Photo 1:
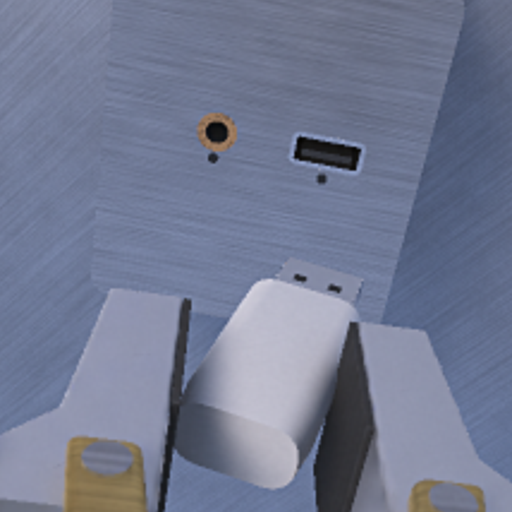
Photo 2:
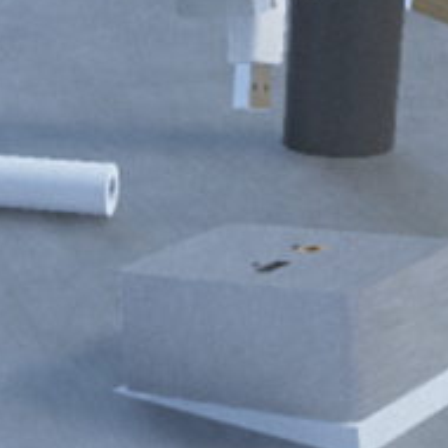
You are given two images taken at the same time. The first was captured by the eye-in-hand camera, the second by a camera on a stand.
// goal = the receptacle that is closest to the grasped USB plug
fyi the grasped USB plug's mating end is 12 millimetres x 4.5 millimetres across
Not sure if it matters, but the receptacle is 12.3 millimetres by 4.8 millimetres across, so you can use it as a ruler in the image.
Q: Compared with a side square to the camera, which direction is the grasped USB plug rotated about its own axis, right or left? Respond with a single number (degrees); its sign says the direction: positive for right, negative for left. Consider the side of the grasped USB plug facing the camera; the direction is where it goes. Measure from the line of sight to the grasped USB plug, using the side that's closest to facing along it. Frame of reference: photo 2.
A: -31
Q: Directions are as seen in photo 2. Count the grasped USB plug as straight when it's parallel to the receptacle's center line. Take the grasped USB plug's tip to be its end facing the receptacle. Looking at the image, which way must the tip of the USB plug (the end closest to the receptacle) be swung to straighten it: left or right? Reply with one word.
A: right
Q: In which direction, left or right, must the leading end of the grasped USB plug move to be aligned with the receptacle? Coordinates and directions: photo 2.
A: Right
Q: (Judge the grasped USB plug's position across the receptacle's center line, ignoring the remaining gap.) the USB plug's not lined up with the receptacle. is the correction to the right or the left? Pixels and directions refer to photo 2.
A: to the right
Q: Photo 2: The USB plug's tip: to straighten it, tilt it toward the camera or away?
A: Away, by 10°.
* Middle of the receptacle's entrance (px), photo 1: (327, 153)
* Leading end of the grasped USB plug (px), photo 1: (323, 279)
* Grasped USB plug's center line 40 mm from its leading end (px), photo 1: (242, 428)
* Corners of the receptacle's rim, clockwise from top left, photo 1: (297, 135), (361, 148), (356, 171), (293, 159)
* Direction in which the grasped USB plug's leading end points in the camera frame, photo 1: [0.30, -0.46, 0.84]
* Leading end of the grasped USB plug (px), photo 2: (252, 109)
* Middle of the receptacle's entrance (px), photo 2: (272, 266)
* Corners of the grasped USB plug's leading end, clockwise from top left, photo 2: (232, 108), (247, 108), (271, 109), (256, 109)
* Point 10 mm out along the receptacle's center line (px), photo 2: (270, 231)
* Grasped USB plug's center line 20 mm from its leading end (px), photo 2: (256, 32)
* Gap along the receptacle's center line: 43.4 mm
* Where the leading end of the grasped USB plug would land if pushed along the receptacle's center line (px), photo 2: (258, 267)
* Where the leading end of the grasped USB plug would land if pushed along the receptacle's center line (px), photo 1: (333, 170)
